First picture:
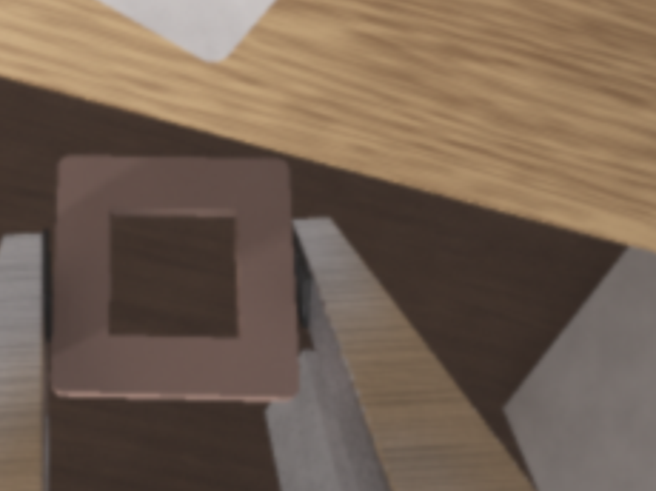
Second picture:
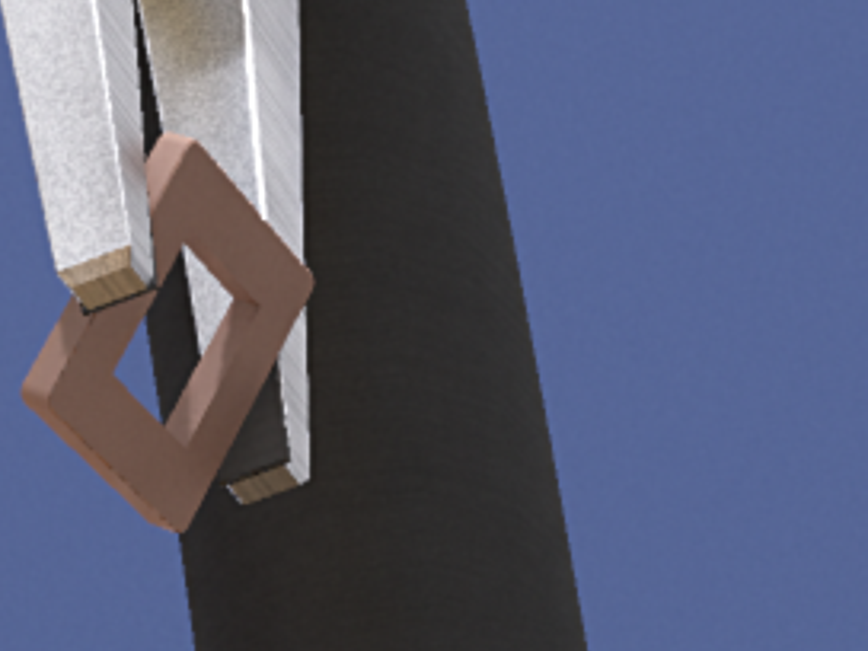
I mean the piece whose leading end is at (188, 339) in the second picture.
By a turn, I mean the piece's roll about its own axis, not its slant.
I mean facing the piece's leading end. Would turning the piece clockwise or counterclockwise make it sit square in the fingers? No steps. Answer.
Clockwise

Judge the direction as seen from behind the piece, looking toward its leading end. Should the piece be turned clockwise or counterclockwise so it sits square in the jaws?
Counterclockwise

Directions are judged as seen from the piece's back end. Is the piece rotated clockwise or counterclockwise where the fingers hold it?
Clockwise

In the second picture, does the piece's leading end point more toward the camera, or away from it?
Toward

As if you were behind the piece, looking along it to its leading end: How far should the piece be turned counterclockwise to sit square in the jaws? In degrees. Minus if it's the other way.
5
